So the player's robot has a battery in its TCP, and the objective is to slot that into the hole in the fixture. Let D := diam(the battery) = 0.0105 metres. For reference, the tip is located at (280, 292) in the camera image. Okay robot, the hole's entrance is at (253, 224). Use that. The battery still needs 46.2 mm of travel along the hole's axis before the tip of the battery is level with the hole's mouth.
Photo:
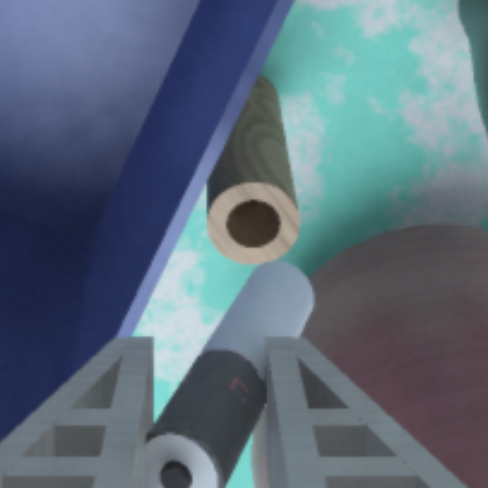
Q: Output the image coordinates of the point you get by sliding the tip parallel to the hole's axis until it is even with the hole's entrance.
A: (262, 145)
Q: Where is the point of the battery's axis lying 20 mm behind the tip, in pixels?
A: (241, 361)
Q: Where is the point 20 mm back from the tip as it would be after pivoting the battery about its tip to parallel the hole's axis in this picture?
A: (292, 386)
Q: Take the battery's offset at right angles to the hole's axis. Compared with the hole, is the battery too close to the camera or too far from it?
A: Too close
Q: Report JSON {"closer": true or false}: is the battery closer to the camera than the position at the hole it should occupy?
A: {"closer": true}
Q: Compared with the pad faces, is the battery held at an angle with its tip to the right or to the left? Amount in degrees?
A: Right, 19°
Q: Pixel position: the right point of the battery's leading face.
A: (313, 294)
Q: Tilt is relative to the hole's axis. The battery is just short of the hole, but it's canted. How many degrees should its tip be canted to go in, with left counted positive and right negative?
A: +19°
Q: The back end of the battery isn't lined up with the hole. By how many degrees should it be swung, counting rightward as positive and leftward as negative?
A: +19°
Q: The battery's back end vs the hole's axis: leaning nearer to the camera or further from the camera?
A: Nearer
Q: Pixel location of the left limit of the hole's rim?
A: (226, 226)
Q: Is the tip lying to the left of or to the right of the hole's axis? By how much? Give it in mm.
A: Right, 3.5 mm
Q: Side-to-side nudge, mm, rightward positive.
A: -3.5 mm
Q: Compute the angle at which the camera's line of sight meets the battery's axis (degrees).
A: 31°
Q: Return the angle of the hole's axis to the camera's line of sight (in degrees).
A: 33°
